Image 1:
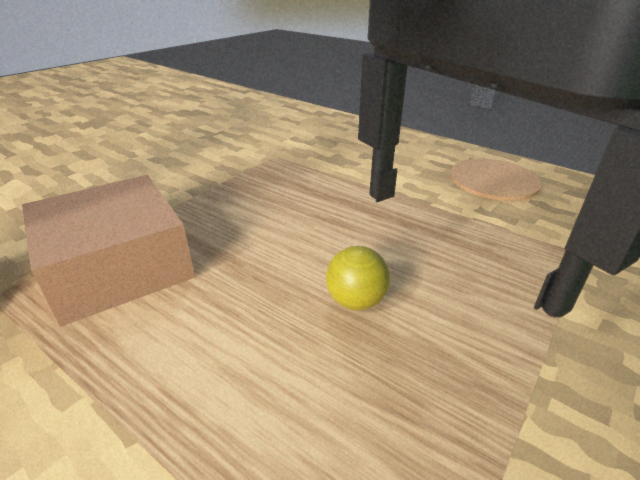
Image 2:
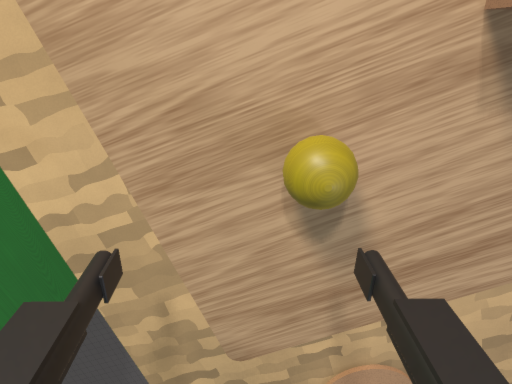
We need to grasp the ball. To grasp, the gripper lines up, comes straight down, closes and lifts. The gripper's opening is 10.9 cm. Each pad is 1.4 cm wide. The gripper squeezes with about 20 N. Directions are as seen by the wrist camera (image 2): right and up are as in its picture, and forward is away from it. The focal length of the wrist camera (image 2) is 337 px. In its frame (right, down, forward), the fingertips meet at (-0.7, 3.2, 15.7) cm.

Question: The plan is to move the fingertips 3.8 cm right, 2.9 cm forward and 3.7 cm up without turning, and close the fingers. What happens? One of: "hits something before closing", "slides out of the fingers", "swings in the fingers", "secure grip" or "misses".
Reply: secure grip
